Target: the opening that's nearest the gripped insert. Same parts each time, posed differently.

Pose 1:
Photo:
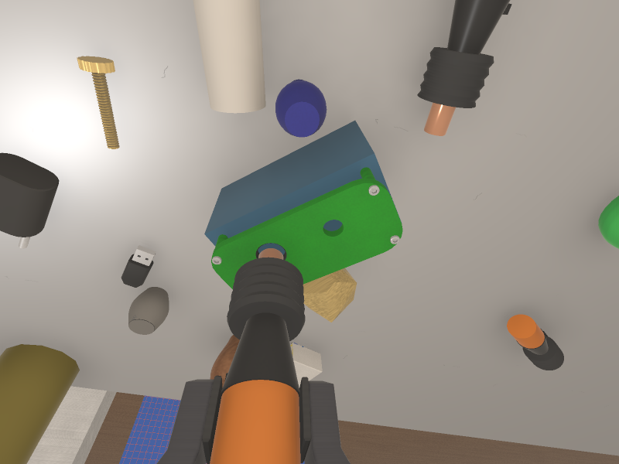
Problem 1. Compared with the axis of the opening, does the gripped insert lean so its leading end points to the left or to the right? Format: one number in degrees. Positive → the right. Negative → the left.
0
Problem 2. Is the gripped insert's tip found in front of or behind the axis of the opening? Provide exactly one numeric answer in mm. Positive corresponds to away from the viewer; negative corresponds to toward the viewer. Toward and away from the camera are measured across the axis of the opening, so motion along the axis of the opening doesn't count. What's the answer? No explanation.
0
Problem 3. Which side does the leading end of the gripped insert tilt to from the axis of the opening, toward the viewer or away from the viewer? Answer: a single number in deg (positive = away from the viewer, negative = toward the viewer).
0
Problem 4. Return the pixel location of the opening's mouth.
(271, 255)
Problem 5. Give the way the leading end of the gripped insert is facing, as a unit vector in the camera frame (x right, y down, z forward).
[-0.05, -0.59, 0.80]

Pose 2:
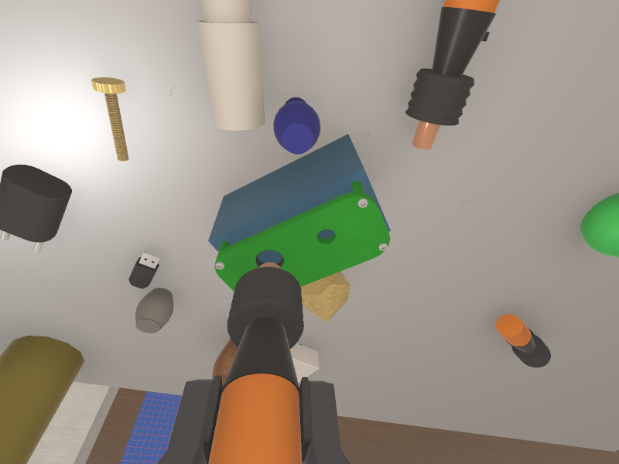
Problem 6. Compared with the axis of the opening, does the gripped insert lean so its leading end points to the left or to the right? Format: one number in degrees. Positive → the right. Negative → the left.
0
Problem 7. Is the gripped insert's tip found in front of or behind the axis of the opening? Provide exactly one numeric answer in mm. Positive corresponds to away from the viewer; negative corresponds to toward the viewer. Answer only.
-2
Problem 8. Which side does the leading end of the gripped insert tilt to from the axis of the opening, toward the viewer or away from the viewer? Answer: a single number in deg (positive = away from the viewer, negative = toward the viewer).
8
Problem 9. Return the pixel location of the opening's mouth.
(269, 260)
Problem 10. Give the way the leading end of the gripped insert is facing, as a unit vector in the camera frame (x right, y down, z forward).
[-0.07, -0.47, 0.88]

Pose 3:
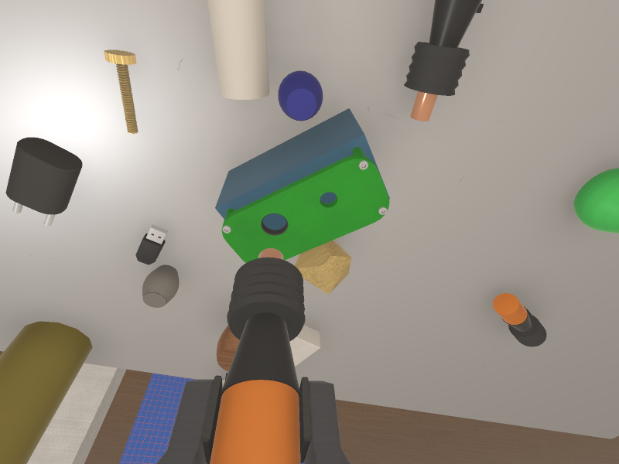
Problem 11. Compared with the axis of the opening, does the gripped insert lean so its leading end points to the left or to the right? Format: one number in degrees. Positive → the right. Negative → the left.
0
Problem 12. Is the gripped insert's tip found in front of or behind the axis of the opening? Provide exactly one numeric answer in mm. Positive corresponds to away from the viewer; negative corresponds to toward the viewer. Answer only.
0
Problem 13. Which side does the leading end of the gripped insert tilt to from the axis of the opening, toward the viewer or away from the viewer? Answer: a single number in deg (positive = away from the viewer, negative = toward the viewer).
0
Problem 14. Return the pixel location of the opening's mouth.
(274, 224)
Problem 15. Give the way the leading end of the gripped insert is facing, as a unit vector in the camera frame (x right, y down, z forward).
[-0.05, -0.59, 0.80]

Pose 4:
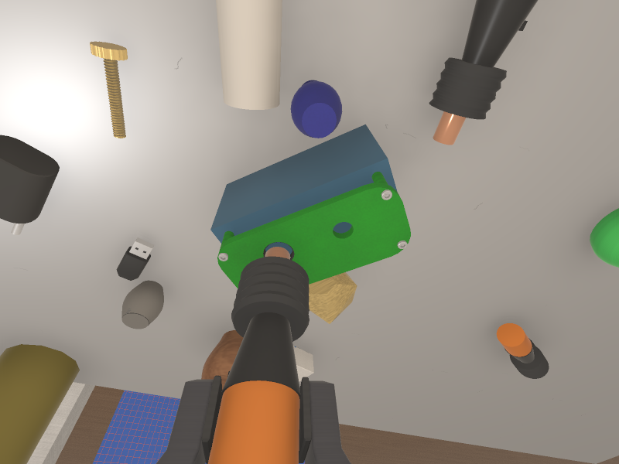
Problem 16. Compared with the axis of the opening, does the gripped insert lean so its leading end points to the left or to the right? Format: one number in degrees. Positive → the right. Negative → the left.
3
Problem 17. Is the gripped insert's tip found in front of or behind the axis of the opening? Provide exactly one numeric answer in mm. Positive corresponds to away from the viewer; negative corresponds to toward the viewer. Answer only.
0
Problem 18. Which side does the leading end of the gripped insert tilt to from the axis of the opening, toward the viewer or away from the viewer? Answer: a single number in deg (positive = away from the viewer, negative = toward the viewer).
-1
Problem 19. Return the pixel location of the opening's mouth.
(278, 254)
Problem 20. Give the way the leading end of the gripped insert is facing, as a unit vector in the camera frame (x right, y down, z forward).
[-0.01, -0.60, 0.80]

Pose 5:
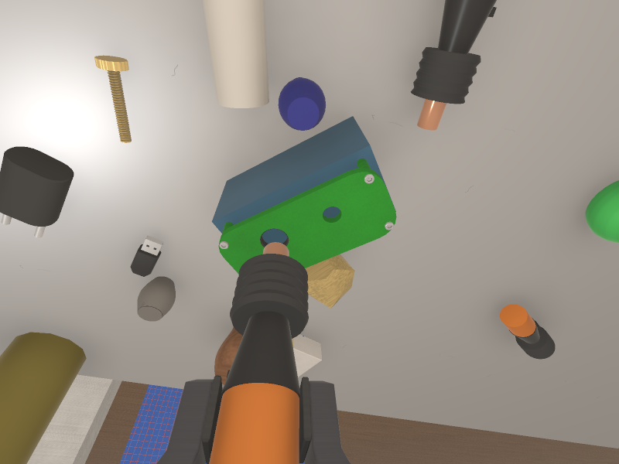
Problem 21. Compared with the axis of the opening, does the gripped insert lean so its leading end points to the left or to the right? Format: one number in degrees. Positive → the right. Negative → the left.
2
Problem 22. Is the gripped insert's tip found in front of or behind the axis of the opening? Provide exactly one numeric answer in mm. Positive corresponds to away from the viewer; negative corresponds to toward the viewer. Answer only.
-5
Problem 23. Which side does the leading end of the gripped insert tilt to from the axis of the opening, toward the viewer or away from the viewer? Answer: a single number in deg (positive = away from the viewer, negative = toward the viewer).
-4
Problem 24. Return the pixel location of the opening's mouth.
(274, 240)
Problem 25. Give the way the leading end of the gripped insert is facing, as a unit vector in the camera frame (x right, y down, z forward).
[-0.01, -0.64, 0.77]

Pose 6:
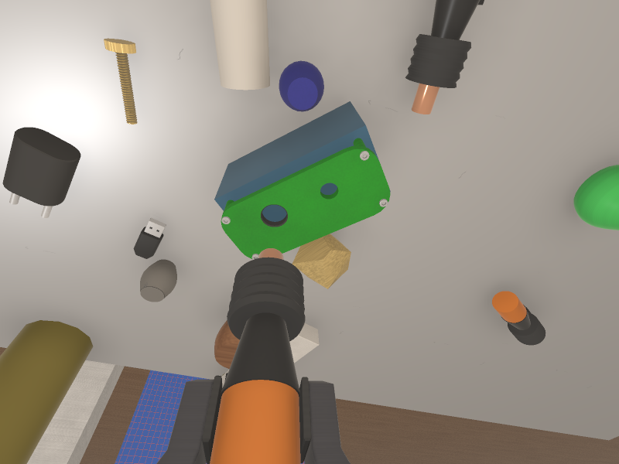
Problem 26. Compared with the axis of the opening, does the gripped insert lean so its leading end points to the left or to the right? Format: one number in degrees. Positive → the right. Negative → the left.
0
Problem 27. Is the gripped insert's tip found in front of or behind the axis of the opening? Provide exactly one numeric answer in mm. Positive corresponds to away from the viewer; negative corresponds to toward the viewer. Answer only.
5
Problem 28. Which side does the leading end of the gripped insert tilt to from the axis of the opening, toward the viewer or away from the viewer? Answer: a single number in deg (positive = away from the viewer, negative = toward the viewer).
0
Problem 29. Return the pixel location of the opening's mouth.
(274, 216)
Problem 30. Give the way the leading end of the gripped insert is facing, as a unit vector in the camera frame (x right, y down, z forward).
[-0.05, -0.59, 0.80]

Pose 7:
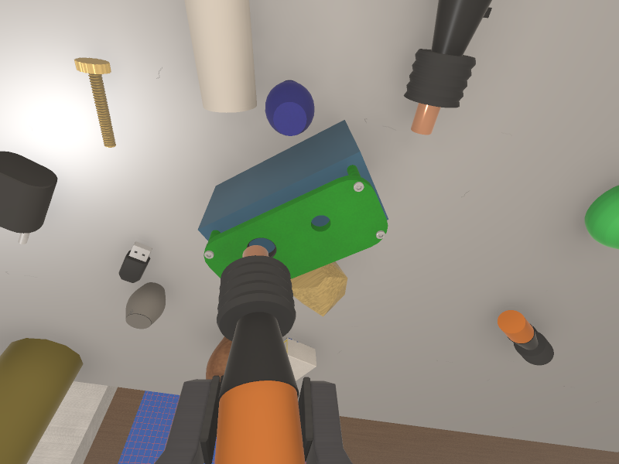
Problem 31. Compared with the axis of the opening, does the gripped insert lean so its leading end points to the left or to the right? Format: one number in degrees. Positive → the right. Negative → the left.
-6
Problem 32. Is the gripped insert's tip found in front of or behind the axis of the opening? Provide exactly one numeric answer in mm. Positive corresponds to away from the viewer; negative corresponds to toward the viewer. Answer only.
-4
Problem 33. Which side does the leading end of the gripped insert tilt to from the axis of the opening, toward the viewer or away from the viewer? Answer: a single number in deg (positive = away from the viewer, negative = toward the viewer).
-1
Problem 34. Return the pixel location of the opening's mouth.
(261, 249)
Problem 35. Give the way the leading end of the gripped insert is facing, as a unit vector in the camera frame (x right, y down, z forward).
[-0.15, -0.62, 0.77]

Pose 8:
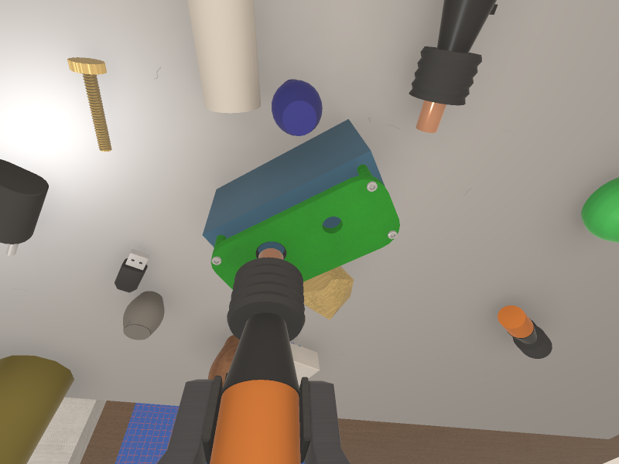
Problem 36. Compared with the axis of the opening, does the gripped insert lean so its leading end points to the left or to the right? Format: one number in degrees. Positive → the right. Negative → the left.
3
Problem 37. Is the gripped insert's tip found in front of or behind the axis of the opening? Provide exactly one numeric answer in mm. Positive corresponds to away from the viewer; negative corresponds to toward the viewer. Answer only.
0
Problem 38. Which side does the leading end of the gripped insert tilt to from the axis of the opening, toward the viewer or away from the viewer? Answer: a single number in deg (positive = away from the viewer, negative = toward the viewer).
0
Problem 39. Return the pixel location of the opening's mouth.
(271, 253)
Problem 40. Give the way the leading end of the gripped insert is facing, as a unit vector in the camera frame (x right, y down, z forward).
[-0.05, -0.59, 0.80]
